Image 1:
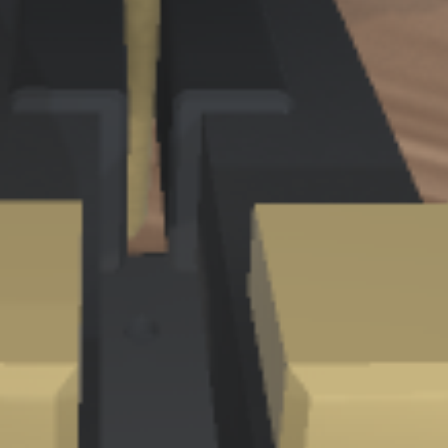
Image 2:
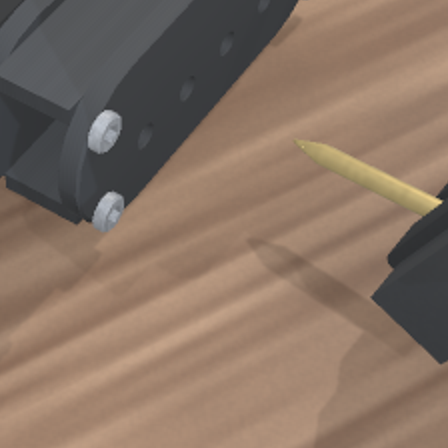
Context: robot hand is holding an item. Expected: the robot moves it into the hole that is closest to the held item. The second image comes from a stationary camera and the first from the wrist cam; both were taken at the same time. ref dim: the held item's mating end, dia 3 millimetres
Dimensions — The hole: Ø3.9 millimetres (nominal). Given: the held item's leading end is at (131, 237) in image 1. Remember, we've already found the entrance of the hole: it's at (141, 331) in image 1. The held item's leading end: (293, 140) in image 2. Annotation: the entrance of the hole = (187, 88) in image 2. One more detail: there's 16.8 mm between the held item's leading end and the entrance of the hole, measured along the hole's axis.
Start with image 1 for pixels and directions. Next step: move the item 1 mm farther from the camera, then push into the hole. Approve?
Not yet. That move goes the wrong way. Tilt the item's rear end 3 degrees left and 3 degrees farther from the camera, pivoting on its tip. Shift the item 1 mm closer to the camera. Then guide it straight in.
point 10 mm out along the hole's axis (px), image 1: (138, 282)
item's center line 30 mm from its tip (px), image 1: (140, 52)
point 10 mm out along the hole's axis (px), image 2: (249, 117)
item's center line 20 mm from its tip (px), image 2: (423, 204)
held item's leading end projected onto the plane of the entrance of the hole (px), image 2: (189, 91)
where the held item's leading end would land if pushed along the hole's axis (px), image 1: (136, 323)
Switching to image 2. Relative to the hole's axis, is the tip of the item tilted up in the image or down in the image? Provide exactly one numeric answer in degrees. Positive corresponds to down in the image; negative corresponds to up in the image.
-1
